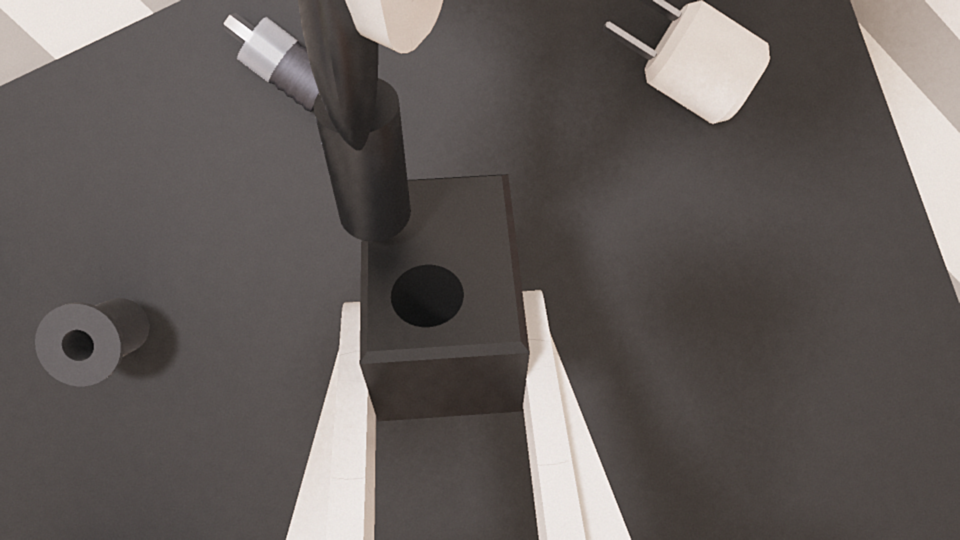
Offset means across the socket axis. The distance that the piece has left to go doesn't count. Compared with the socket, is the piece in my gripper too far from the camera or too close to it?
It's too far from the camera.
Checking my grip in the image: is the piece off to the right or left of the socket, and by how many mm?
Left, 6.1 mm
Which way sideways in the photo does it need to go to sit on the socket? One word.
right
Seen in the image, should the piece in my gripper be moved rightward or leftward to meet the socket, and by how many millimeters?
Rightward, 6.1 mm
